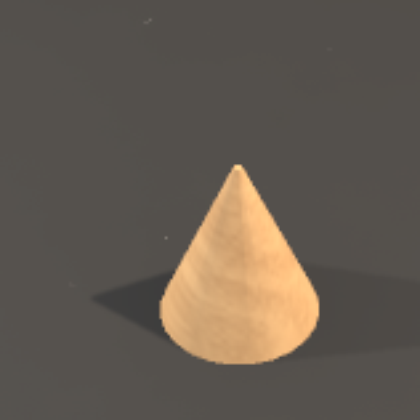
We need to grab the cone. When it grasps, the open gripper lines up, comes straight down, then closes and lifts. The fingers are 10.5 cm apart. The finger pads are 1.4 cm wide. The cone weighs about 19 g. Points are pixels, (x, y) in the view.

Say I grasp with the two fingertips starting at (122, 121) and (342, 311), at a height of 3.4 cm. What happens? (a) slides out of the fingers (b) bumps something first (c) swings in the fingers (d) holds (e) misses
d
